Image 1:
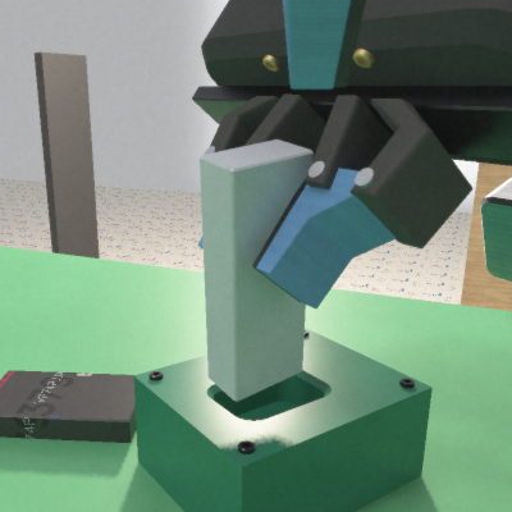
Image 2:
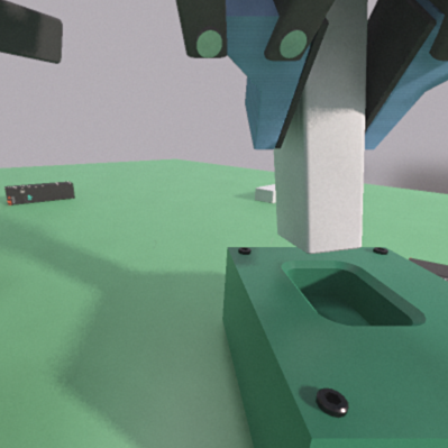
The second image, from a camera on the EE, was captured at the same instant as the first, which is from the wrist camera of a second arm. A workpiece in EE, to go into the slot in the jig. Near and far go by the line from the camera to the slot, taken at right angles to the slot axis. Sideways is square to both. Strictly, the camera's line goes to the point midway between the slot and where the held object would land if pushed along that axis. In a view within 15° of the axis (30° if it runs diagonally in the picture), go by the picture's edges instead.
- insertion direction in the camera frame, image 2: [0.00, 0.94, 0.35]
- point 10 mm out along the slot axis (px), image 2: (349, 254)
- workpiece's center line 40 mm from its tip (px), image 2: (311, 98)
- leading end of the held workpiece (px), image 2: (313, 240)
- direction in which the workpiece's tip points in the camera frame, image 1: [0.02, 0.88, 0.47]
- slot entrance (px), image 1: (269, 390)
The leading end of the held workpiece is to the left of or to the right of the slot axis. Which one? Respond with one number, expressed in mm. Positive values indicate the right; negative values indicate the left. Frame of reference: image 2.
-9.6
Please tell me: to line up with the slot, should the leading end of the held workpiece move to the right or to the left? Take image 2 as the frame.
right
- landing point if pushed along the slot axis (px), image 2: (308, 271)
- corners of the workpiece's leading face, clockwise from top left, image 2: (278, 234), (318, 229), (360, 248), (308, 254)
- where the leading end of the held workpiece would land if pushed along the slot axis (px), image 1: (255, 406)
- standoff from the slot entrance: 10.5 mm
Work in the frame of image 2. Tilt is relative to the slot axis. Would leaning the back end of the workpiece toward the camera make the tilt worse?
No
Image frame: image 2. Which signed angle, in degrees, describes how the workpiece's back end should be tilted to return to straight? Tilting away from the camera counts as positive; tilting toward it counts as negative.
-2°
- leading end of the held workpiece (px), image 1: (255, 374)
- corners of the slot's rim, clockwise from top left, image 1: (207, 389), (285, 364), (331, 390), (249, 420)
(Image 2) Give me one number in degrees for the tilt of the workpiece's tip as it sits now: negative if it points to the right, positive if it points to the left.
-10°
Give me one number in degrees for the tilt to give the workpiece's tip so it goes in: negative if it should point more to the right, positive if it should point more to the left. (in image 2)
+10°
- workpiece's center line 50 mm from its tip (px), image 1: (256, 216)
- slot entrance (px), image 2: (341, 286)
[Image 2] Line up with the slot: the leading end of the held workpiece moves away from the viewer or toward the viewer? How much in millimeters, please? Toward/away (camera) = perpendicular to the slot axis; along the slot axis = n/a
toward, 5.8 mm
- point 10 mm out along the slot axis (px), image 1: (270, 361)
